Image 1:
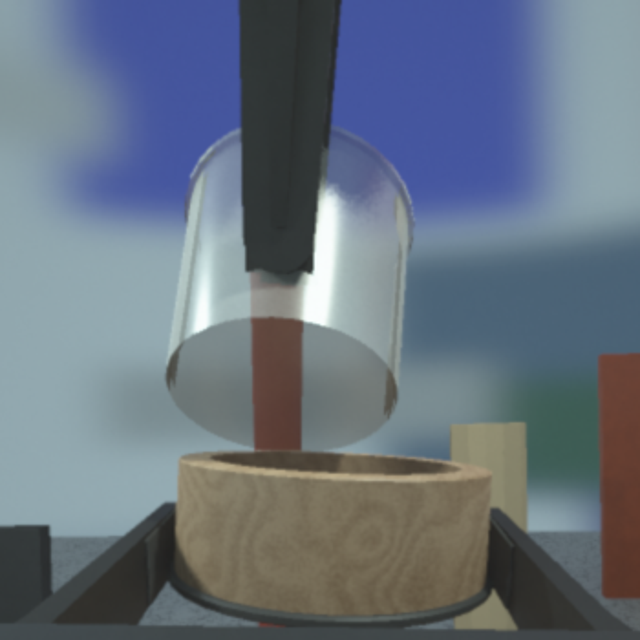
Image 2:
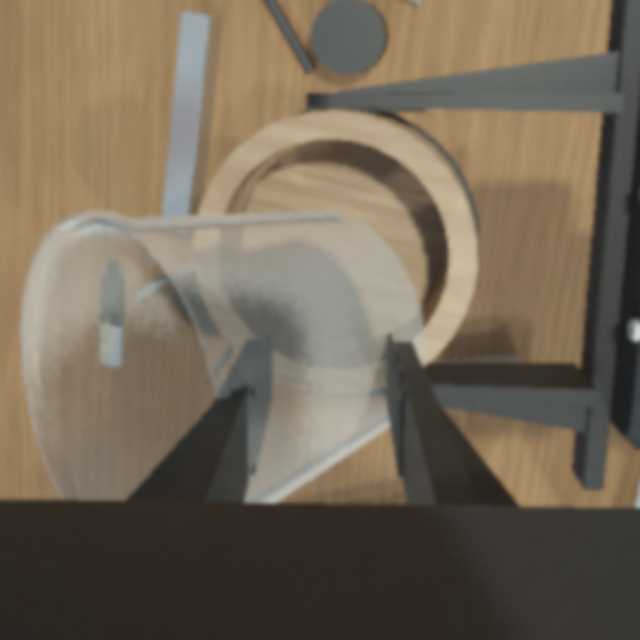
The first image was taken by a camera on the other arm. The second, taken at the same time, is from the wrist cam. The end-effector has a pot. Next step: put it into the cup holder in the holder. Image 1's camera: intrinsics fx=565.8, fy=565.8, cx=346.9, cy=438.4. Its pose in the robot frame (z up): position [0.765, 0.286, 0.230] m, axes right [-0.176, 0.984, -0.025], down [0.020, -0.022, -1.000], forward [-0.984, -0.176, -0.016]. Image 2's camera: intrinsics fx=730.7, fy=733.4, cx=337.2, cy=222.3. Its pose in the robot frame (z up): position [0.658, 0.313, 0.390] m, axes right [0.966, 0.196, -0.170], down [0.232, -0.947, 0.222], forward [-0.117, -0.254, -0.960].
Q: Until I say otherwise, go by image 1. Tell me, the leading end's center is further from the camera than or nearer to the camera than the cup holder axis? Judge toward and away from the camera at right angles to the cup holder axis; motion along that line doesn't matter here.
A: nearer

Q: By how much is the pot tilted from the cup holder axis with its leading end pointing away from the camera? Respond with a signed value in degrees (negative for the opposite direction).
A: -33
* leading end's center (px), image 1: x=283, y=396
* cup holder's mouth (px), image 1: x=336, y=461
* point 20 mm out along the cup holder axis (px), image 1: x=340, y=373
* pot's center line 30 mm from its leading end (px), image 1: x=293, y=298
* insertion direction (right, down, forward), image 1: [-0.05, 1.00, 0.04]
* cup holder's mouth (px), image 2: x=331, y=256
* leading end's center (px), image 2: x=330, y=324
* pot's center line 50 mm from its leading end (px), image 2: x=137, y=385
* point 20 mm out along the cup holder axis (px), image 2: x=316, y=275
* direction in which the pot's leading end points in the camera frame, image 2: [0.66, -0.11, 0.74]
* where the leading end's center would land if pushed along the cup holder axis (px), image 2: x=339, y=307
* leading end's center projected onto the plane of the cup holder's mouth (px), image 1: x=280, y=459

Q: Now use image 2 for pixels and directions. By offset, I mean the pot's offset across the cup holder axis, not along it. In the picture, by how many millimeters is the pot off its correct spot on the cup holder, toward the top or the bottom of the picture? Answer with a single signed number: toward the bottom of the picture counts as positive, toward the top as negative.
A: +12.5 mm

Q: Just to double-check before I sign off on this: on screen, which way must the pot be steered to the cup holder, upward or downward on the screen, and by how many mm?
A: Upward, 12.5 mm
